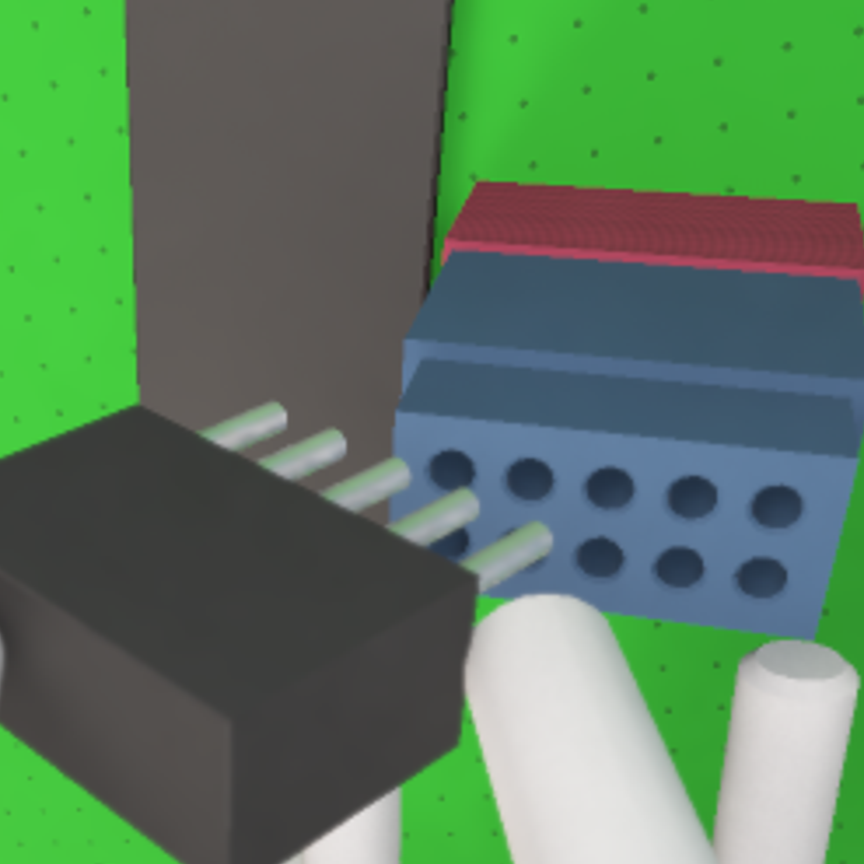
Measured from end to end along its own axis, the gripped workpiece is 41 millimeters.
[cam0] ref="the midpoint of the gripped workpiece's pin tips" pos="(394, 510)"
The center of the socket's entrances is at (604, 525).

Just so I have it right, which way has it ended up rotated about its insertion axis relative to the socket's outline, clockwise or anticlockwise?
Clockwise
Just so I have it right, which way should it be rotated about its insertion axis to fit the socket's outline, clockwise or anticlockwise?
Anticlockwise
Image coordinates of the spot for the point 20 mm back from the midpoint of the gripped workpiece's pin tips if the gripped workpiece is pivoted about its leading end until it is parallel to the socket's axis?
(347, 618)
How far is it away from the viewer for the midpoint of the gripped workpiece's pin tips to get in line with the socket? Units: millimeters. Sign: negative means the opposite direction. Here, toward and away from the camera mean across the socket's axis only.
4
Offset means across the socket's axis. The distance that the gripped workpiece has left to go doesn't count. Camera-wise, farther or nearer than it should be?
Nearer
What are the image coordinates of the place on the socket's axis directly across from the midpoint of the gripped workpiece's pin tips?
(591, 602)
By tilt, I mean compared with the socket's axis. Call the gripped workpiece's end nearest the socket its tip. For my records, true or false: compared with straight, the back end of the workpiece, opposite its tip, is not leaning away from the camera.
False
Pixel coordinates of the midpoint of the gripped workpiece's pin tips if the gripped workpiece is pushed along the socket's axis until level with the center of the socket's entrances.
(424, 442)
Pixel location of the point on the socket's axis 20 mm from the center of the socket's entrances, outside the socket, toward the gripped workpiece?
(586, 626)
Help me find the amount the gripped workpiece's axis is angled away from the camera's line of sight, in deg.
48
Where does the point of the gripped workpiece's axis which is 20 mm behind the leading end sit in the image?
(241, 590)
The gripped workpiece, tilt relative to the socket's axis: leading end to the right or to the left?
right
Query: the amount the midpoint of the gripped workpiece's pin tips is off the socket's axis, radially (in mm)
20
